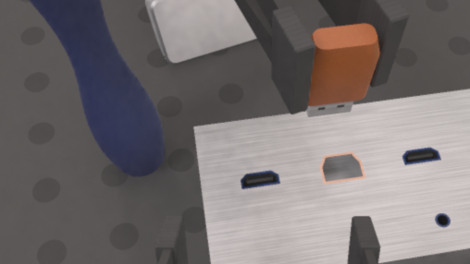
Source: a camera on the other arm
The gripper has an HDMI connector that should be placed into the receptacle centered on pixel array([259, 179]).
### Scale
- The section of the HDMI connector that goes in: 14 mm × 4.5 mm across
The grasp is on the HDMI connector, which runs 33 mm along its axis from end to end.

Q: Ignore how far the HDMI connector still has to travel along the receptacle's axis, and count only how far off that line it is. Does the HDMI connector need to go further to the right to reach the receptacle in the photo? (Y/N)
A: N
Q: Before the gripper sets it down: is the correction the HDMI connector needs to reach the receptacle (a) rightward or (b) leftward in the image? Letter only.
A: b
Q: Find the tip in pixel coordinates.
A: (327, 109)
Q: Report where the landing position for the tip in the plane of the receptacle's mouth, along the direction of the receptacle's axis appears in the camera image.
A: (312, 182)
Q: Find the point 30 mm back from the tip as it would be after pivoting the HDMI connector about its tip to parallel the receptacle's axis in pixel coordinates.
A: (341, 45)
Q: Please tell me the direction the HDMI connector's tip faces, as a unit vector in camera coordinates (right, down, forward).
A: [-0.03, 0.42, 0.91]
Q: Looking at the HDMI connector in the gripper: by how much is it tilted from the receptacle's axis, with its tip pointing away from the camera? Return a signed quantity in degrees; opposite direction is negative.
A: 0
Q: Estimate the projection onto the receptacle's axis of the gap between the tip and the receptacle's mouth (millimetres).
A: 54 mm
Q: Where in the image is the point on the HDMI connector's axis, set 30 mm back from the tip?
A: (343, 45)
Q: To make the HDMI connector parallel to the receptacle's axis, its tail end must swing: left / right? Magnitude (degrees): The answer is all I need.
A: left, 1°
